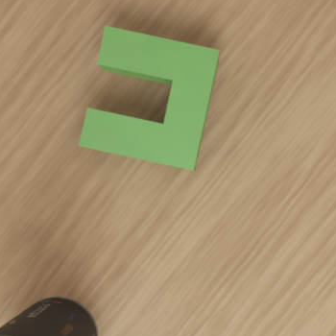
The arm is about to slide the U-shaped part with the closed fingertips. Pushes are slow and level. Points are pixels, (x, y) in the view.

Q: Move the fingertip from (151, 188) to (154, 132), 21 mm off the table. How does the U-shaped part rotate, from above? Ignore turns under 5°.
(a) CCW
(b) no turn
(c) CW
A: b

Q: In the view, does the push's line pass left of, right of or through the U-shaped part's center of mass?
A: Through it

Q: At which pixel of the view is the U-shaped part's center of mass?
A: (157, 101)
